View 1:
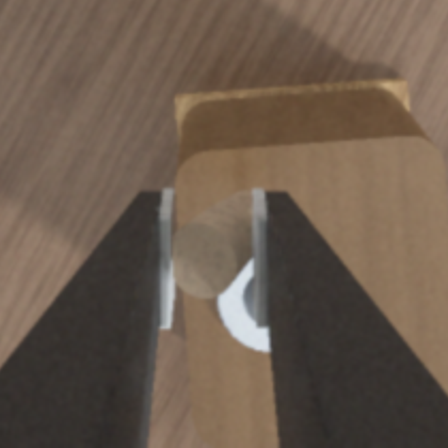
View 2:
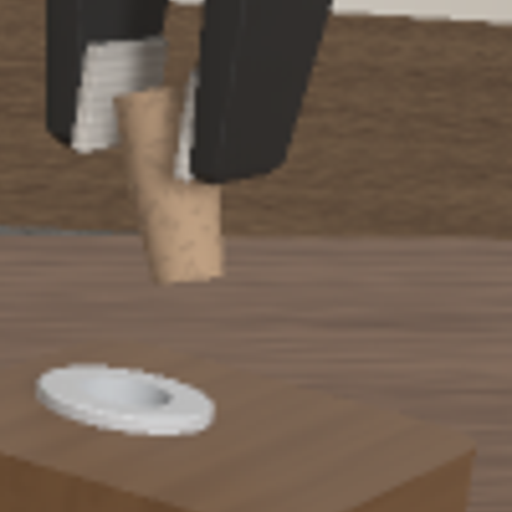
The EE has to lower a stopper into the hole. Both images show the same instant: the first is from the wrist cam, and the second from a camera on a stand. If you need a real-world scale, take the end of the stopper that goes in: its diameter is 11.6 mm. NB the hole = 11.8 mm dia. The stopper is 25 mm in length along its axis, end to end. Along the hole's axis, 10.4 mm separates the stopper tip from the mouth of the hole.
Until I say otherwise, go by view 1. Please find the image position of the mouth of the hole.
(271, 298)

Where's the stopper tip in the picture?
(248, 214)

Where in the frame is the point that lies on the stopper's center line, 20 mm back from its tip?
(211, 250)

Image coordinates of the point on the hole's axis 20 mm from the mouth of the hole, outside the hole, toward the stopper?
(278, 349)

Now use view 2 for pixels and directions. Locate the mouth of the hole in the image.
(126, 391)

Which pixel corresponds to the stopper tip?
(188, 280)

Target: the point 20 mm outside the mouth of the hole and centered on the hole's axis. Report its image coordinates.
(147, 237)

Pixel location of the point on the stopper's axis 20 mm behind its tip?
(165, 127)

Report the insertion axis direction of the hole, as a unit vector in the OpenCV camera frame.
[-0.11, 0.98, 0.16]

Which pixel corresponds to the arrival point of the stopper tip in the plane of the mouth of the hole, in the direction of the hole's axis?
(177, 357)

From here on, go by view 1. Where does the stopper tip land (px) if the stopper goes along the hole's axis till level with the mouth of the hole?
(247, 195)

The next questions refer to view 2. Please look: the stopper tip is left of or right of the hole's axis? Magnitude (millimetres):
Right, 5.8 mm

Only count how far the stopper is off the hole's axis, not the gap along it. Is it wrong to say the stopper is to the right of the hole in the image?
No

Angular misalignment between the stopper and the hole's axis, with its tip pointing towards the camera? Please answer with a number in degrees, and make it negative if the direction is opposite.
+12.8

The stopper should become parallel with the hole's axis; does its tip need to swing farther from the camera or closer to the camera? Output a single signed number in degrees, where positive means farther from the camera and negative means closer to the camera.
+12.8

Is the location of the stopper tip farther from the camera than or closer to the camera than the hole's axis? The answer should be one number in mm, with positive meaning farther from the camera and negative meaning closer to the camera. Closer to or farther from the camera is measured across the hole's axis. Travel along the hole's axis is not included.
+20.5

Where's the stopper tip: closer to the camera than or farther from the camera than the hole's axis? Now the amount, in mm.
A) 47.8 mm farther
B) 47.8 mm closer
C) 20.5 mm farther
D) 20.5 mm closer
C

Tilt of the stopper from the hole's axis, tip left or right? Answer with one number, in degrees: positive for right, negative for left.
+16.4

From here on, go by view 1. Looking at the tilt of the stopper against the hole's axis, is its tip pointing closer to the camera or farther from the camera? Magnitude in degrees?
Farther, 5.3°

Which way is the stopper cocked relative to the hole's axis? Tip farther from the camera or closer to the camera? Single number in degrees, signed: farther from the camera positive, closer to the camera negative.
+5.3

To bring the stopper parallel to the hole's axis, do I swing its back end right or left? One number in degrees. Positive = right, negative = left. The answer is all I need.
+20.0

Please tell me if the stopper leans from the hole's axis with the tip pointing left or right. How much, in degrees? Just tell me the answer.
Right, 20.0°
